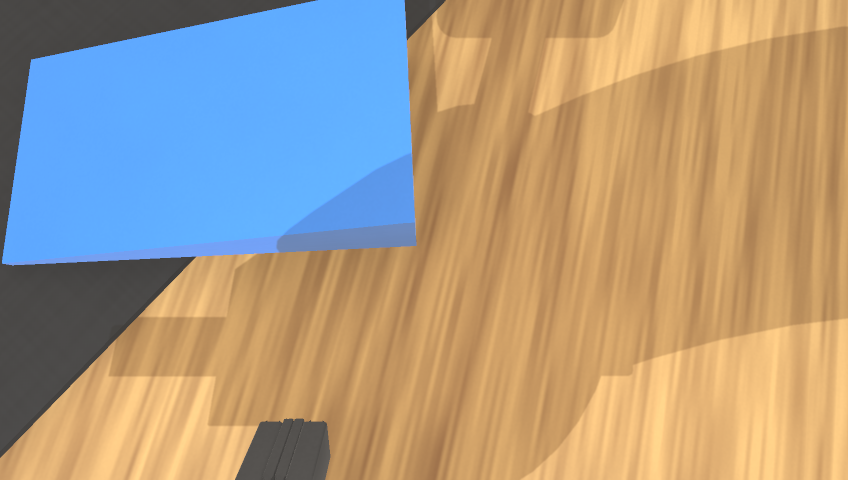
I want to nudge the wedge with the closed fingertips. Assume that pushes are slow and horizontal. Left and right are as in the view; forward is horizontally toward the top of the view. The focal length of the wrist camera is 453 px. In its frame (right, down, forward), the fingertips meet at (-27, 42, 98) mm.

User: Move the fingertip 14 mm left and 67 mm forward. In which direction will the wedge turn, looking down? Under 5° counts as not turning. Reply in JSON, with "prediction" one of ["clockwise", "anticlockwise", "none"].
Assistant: {"prediction": "none"}
